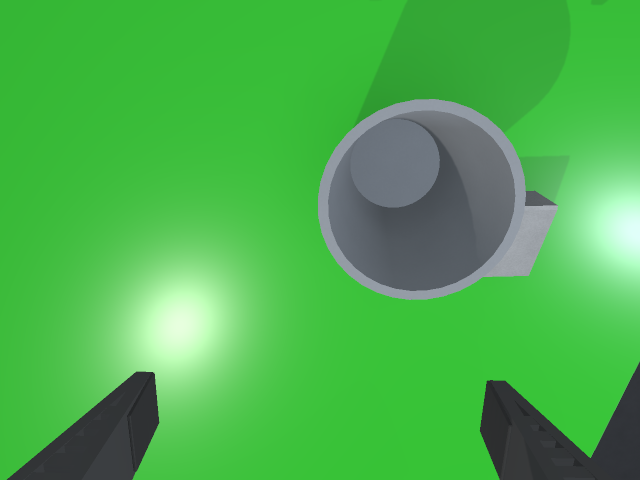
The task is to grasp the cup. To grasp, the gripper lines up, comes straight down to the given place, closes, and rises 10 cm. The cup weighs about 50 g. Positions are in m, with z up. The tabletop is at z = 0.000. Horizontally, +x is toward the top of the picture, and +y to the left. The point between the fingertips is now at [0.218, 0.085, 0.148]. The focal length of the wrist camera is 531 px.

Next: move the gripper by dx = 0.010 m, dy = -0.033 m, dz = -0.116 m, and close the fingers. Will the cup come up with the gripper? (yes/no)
yes

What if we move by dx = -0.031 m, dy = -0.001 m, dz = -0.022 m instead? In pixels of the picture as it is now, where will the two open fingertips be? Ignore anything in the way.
[194, 441] and [454, 448]

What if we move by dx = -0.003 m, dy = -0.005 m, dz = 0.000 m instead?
[177, 407] and [501, 415]

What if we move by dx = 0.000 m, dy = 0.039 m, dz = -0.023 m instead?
[38, 346] and [314, 352]

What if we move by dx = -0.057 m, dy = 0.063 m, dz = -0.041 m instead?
[27, 465] and [247, 470]

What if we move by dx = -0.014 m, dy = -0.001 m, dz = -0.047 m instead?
[209, 348] and [442, 354]

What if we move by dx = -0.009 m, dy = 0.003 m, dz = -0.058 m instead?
[202, 318] and [423, 323]
